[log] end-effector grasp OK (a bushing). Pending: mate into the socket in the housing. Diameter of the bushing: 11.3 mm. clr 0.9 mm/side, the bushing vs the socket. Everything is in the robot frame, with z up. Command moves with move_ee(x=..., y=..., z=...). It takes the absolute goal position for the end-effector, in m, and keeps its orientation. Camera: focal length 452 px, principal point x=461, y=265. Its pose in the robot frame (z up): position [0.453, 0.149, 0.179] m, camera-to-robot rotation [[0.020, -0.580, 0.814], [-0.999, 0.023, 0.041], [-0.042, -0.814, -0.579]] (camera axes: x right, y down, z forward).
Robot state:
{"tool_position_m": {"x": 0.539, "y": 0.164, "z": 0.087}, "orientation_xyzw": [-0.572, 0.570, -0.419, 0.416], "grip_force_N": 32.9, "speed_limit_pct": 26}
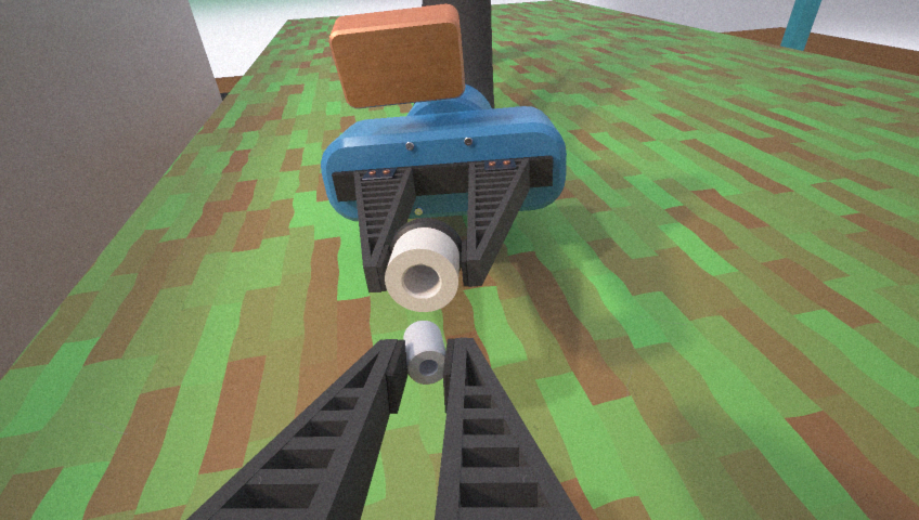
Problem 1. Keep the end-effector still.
move_ee(x=0.539, y=0.164, z=0.087)
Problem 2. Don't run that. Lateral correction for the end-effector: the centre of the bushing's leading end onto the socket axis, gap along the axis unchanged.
move_ee(x=0.539, y=0.168, z=0.087)
